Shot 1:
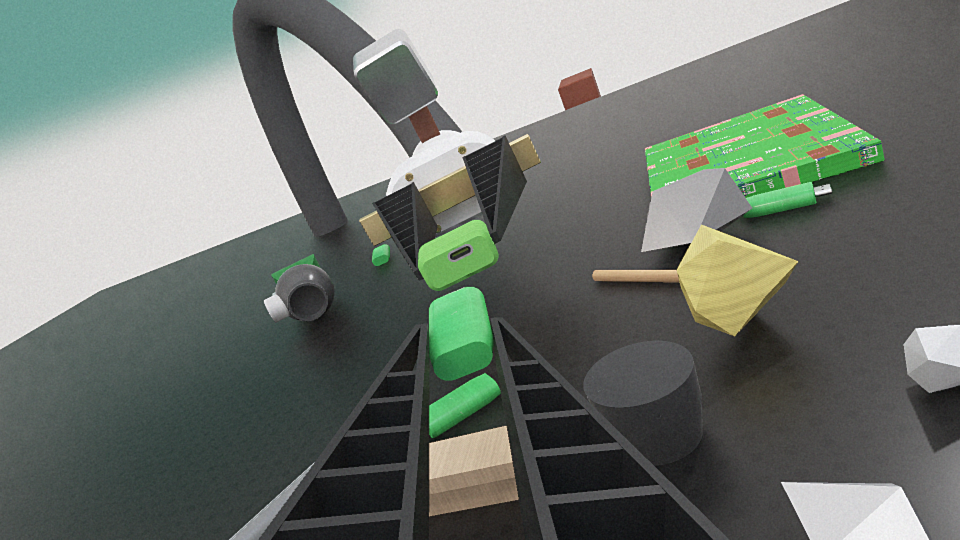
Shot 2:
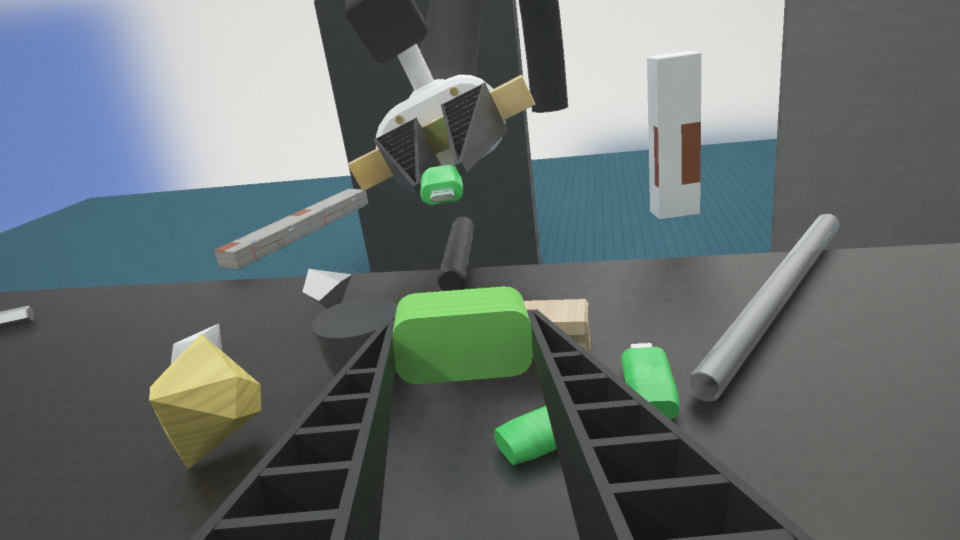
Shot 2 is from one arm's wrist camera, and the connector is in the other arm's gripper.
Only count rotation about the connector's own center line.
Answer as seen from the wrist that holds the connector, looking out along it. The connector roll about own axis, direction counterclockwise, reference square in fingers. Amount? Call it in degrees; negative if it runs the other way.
18

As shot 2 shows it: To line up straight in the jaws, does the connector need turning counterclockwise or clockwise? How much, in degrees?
18° counterclockwise

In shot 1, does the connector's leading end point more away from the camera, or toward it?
Away

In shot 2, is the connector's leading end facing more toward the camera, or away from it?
Toward

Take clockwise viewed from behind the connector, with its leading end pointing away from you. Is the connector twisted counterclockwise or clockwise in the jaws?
Counterclockwise
